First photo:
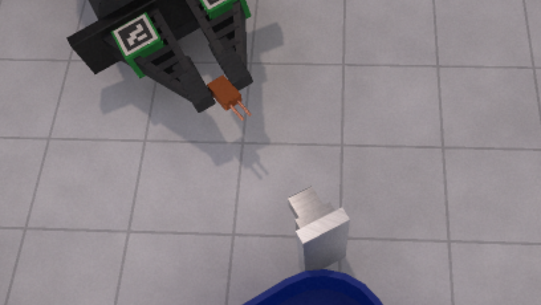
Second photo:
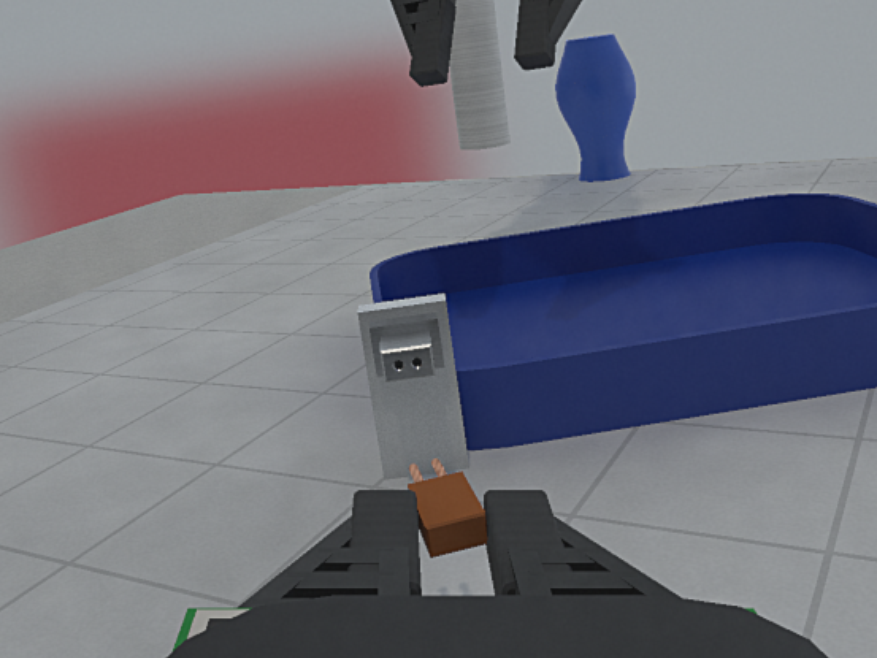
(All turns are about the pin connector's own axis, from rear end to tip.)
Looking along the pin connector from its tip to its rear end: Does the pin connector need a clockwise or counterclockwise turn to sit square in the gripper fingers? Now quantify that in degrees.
10 degrees counterclockwise

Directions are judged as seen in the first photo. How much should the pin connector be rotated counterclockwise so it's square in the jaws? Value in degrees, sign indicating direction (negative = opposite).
10

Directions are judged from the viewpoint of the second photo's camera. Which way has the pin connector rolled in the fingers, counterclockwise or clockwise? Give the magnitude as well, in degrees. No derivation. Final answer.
10 degrees counterclockwise
